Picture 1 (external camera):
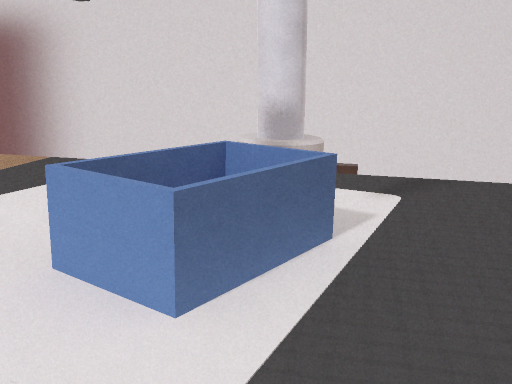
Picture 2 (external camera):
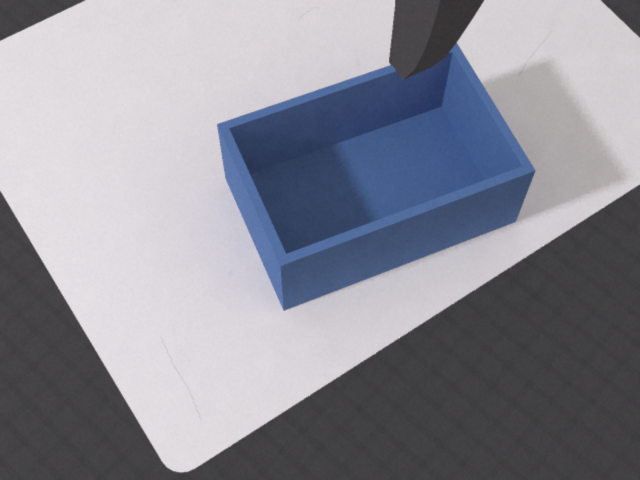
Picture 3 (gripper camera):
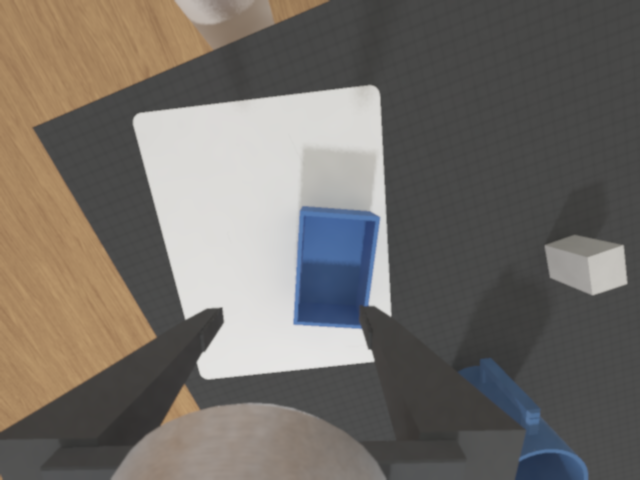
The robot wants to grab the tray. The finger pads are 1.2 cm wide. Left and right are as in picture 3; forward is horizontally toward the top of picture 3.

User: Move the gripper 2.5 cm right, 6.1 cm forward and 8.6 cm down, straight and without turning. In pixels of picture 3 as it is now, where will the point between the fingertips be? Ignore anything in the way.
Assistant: (326, 206)

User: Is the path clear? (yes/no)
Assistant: no
